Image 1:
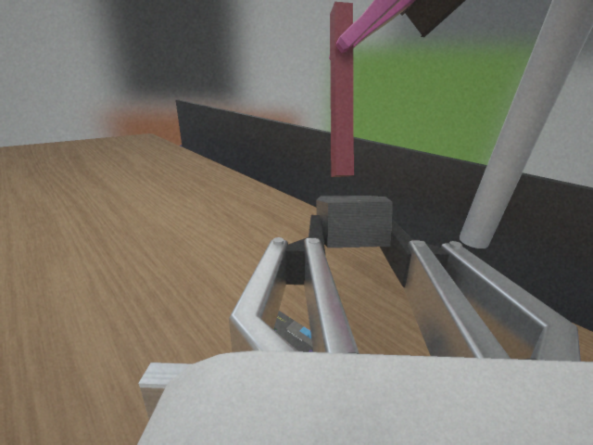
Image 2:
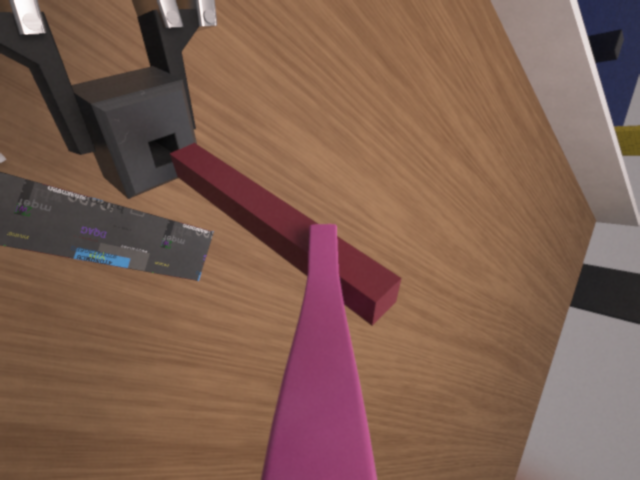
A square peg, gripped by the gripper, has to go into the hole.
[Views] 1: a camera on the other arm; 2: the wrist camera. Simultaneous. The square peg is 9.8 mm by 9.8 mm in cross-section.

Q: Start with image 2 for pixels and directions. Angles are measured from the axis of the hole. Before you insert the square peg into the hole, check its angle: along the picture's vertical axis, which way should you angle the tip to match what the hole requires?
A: Down
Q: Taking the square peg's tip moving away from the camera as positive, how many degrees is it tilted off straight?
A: -2.2°
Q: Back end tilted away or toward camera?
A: away
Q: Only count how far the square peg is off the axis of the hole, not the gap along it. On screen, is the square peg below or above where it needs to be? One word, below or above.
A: above
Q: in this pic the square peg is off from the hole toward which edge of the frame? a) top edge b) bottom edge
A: a
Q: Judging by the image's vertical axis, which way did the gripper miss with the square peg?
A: Up
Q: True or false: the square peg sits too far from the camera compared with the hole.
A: True
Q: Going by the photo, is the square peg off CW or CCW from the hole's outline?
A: It's off 3.6° CCW.
